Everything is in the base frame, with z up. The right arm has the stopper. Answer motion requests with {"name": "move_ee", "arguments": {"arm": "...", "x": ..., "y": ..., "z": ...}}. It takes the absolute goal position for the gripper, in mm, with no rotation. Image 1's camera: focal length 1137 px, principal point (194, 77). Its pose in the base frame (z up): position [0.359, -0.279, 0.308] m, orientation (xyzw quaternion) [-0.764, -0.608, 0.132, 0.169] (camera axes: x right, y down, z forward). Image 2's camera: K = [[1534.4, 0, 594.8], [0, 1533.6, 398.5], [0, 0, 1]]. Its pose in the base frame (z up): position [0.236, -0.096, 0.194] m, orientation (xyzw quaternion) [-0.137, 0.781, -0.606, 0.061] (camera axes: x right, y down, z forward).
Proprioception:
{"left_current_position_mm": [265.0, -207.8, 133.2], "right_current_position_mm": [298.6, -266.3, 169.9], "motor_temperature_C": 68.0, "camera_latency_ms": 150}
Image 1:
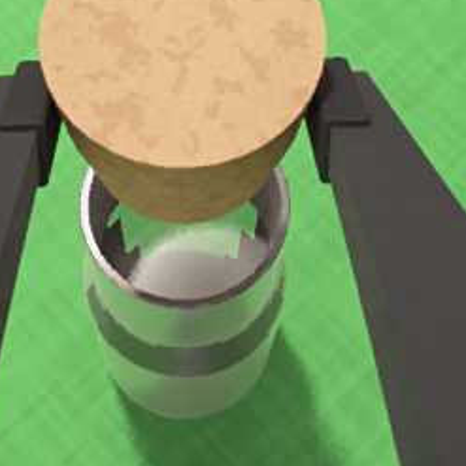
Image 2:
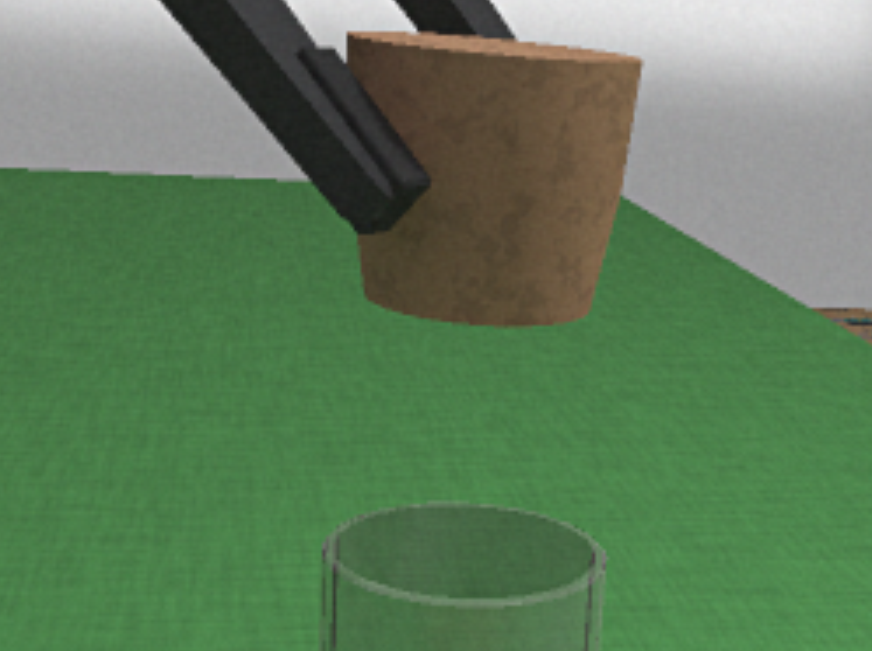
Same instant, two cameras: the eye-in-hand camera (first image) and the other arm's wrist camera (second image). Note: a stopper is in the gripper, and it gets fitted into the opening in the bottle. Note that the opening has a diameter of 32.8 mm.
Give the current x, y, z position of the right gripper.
[298.6, -266.3, 169.9]
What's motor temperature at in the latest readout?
68.0 C
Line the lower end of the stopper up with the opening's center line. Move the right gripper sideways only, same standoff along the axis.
{"name": "move_ee", "arguments": {"arm": "right", "x": 298.4, "y": -266.3, "z": 169.9}}
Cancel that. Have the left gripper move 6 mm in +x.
{"name": "move_ee", "arguments": {"arm": "left", "x": 271.0, "y": -207.8, "z": 133.2}}
